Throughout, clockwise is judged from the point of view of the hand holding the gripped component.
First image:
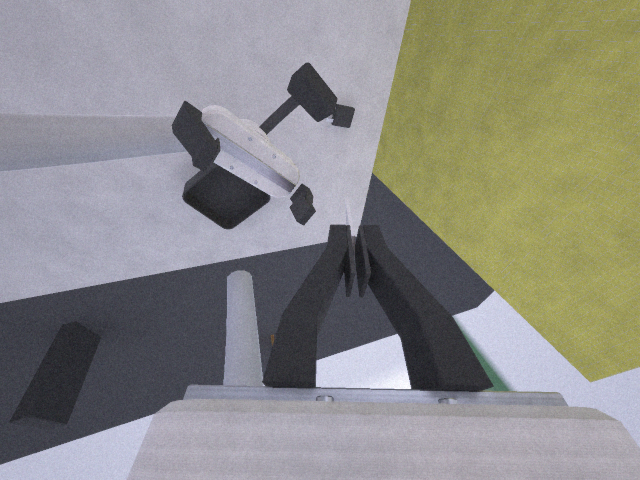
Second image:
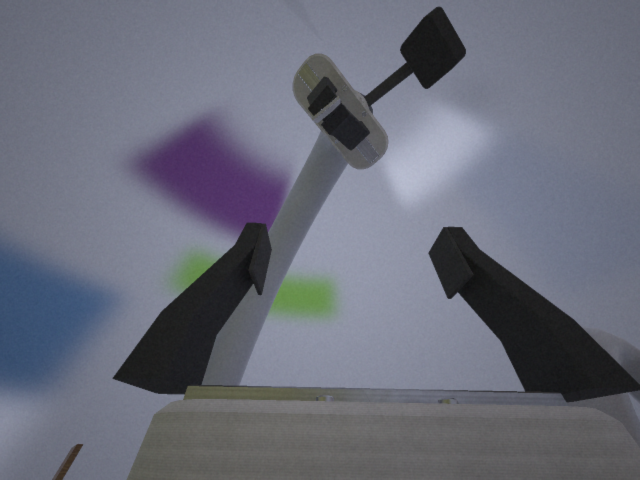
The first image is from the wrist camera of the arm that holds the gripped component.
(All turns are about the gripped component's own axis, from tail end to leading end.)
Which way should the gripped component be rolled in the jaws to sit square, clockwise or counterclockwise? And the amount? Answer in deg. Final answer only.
Clockwise, 8°
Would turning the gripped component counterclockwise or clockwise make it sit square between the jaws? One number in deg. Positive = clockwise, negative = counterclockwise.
8
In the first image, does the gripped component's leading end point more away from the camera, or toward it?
Away
